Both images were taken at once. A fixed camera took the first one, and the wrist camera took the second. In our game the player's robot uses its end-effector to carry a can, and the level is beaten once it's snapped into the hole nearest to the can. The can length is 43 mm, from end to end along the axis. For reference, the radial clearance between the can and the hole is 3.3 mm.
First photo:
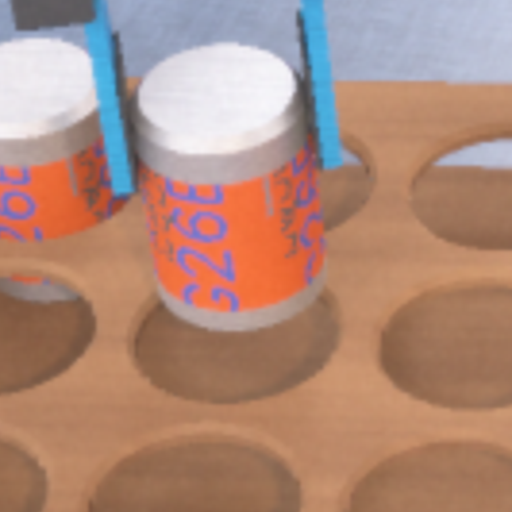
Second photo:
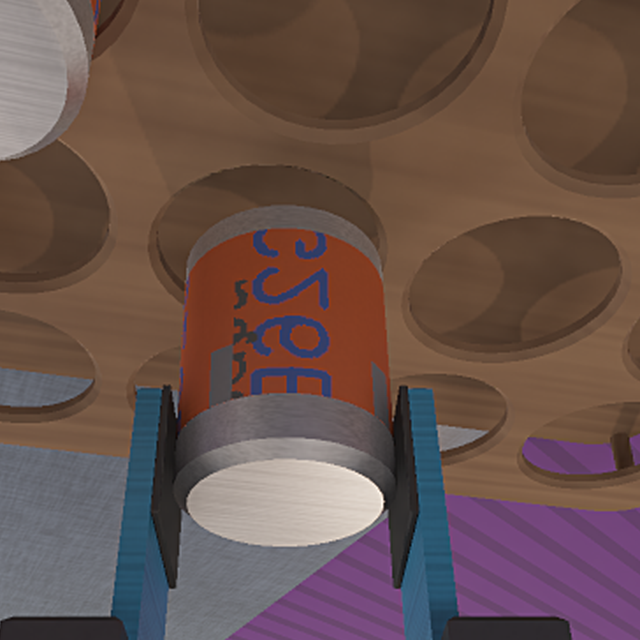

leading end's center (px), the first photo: [244, 284]
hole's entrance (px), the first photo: [235, 331]
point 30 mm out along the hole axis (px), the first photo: [215, 201]
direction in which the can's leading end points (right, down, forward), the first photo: [0.04, 0.68, 0.73]
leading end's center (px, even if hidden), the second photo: [284, 267]
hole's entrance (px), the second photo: [268, 256]
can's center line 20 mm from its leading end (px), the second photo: [284, 368]
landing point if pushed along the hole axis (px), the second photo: [284, 235]
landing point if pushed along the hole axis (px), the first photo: [248, 312]
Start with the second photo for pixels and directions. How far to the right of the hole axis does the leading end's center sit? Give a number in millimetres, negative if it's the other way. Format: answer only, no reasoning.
2.7
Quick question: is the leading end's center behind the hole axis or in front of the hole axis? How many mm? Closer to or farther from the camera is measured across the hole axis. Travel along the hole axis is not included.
in front, 5.1 mm
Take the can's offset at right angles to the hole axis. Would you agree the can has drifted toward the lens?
Yes
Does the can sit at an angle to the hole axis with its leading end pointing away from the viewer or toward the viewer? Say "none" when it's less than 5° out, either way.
none
